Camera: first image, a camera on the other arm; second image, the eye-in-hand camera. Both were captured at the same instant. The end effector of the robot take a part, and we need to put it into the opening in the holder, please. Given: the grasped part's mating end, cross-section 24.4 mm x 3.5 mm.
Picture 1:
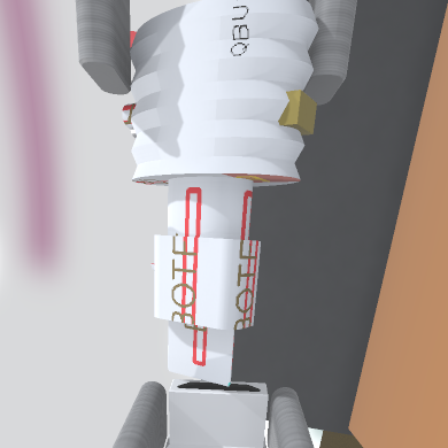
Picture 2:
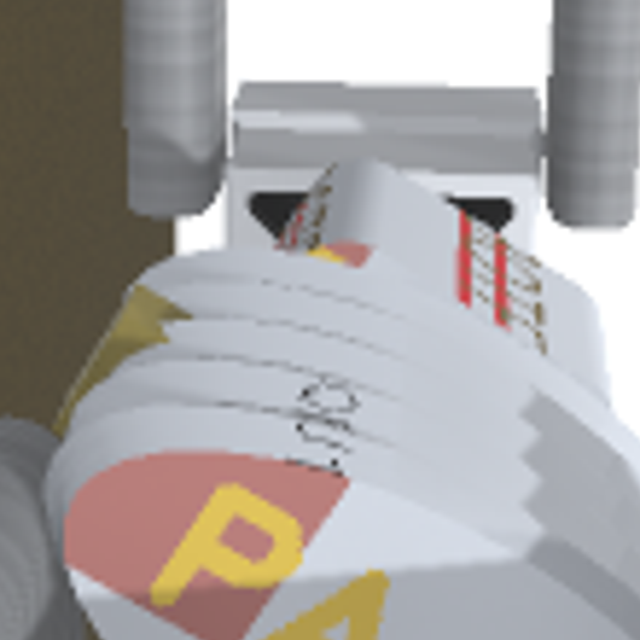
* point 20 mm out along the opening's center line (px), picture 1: (221, 325)
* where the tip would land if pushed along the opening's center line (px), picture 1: (200, 385)
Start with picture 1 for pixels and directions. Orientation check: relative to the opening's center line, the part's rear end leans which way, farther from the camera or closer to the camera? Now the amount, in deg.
farther, 4 deg
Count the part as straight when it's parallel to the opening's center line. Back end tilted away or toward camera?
away
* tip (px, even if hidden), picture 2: (440, 235)
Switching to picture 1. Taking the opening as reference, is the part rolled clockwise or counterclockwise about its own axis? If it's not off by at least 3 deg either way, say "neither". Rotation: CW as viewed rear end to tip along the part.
clockwise
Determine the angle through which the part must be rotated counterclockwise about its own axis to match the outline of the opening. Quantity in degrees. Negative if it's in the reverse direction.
+31
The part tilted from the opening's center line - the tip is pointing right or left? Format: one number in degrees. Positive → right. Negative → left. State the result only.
-1
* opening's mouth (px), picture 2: (380, 223)
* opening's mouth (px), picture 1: (218, 386)
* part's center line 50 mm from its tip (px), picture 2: (428, 438)
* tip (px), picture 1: (200, 377)
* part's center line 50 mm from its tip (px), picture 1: (208, 204)
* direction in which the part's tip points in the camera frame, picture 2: [0.04, -0.44, 0.90]
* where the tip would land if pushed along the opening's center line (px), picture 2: (440, 228)
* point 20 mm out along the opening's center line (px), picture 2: (375, 277)
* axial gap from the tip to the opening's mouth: 2.7 mm
